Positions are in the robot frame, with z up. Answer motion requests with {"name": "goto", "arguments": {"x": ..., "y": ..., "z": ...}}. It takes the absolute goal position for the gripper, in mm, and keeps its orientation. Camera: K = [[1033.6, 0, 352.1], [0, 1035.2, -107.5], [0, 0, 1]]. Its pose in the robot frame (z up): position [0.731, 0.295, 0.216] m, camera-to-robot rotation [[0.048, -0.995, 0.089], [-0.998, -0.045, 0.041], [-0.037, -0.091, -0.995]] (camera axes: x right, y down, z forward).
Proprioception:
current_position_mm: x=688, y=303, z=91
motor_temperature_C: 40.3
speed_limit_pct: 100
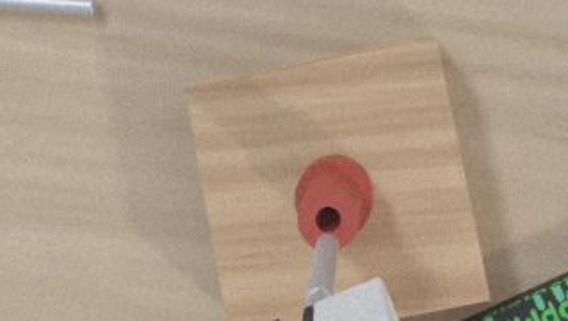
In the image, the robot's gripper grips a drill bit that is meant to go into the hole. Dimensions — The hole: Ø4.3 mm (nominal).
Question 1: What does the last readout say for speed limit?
100%
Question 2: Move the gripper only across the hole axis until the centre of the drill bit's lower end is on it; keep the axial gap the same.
{"name": "goto", "arguments": {"x": 691, "y": 303, "z": 91}}
